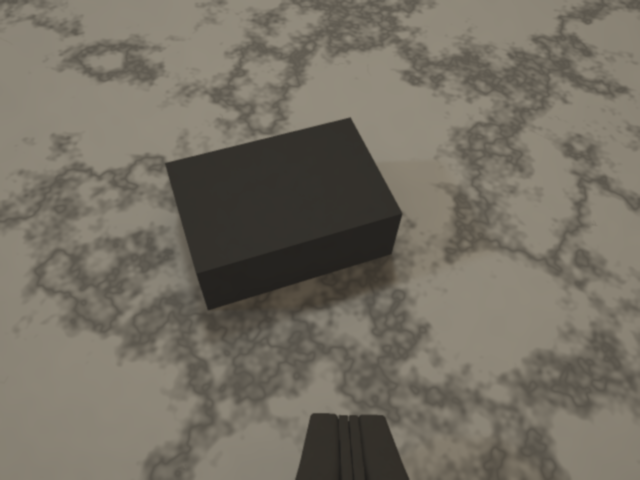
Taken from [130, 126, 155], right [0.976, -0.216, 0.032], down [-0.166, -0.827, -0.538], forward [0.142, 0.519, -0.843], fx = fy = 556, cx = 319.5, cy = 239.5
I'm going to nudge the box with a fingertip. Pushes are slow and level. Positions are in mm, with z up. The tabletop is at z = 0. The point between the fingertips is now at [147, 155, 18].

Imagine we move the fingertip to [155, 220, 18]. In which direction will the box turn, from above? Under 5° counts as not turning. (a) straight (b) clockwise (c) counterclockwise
c

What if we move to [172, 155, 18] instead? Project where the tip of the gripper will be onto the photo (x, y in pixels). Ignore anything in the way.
[446, 413]

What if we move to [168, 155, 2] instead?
[418, 432]
